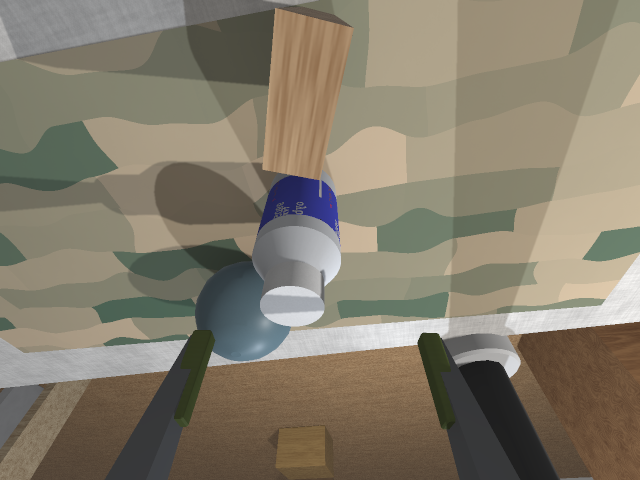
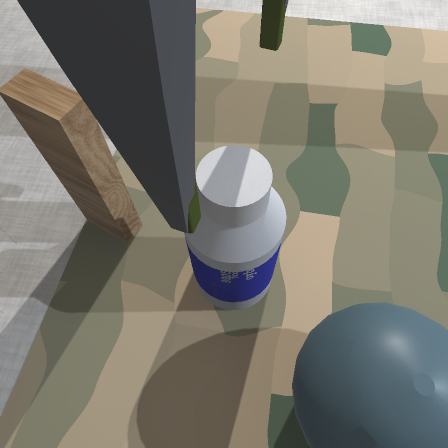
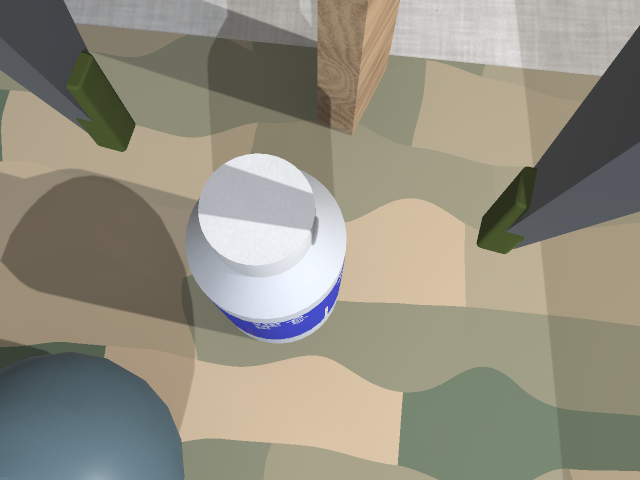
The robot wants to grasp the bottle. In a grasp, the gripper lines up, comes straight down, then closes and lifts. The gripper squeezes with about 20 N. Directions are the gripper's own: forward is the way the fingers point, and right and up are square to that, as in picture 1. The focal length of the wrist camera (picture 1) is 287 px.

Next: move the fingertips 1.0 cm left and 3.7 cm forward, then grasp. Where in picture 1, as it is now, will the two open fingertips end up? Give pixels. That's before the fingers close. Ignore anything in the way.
[215, 266] and [376, 268]

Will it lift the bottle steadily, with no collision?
Yes.

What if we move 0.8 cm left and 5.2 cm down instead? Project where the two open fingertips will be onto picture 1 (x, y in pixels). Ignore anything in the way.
[221, 394] and [378, 396]

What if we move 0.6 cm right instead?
[228, 335] and [433, 337]

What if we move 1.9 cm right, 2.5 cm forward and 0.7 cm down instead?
[274, 295] and [442, 297]

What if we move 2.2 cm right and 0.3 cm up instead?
[270, 331] and [478, 334]

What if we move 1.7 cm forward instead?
[225, 299] and [408, 301]

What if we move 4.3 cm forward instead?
[239, 258] and [395, 260]

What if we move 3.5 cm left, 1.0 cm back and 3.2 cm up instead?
[54, 301] and [332, 305]

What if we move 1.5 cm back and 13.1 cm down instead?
[252, 474] and [376, 476]
